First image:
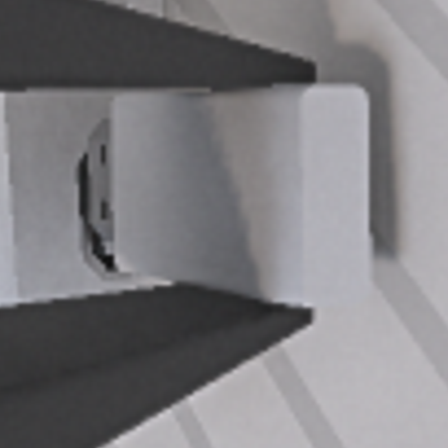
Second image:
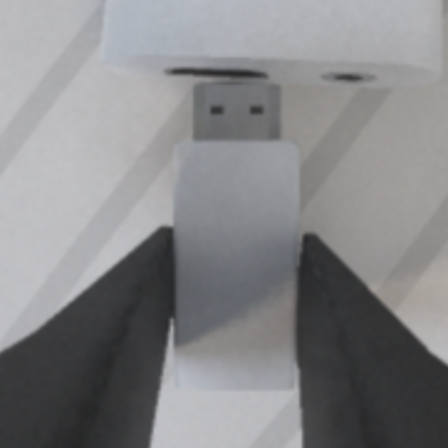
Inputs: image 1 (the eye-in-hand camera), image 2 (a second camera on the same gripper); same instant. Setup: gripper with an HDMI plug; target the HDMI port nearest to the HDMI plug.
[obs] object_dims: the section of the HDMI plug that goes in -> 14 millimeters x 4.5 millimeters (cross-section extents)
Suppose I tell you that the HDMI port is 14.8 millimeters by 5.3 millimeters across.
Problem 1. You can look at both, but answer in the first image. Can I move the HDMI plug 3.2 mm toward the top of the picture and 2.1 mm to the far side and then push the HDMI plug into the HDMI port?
Not yet. That move goes the wrong way. Swing the HDMI plug's tail end 3° toward the bottom of the picture, pivoting on its tip. Turn it 4° counterclockwise, as seen from its tail end. Shift the HDMI plug 3.2 mm toward the bottom of the picture and 2.1 mm to the far side. Then slide it straight in.
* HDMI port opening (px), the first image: [109, 208]
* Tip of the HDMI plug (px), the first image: [106, 179]
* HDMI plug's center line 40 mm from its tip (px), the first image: [288, 192]
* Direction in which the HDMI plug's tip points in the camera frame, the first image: [-0.55, -0.01, 0.83]
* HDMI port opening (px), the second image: [215, 72]
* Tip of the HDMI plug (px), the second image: [237, 85]
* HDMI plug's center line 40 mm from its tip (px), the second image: [235, 336]
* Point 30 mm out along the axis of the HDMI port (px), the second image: [205, 260]
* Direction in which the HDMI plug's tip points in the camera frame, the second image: [0.01, -1.00, 0.09]
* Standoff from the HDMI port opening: 2.1 mm
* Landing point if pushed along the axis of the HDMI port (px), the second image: [237, 72]
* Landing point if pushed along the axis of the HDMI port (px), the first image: [99, 178]
